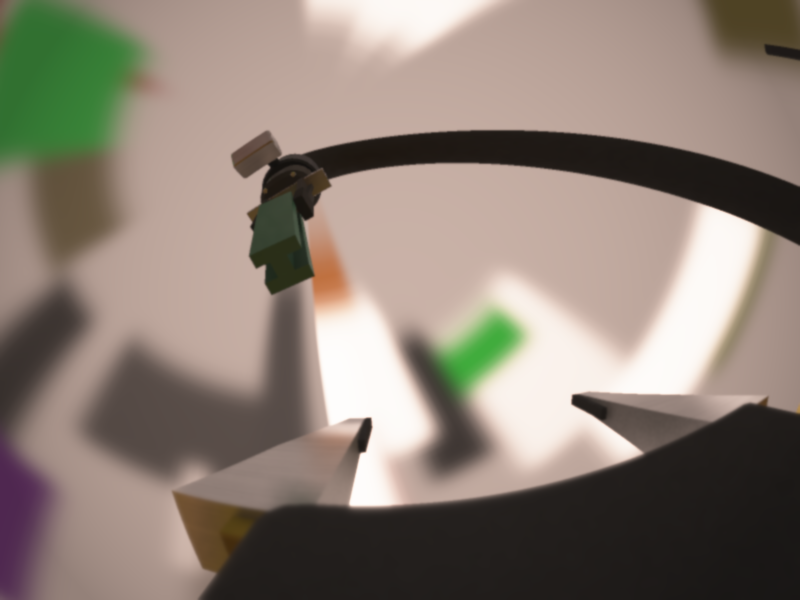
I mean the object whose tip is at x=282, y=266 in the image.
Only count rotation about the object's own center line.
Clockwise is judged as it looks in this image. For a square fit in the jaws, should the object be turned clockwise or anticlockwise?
Anticlockwise
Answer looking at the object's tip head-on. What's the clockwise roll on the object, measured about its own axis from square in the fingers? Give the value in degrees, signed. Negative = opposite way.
8
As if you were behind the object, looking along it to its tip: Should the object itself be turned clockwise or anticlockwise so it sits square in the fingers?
Clockwise
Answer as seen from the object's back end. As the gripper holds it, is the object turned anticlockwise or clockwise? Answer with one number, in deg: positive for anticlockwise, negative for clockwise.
8
